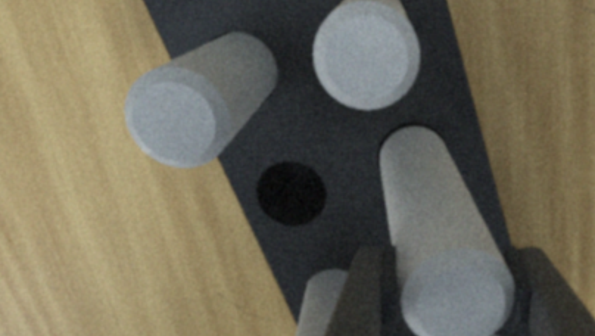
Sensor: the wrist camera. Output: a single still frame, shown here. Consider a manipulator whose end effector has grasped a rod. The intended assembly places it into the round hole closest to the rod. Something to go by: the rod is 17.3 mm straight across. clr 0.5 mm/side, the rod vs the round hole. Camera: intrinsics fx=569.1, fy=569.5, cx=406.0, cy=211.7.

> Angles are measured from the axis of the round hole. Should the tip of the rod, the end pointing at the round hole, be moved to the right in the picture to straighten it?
Yes
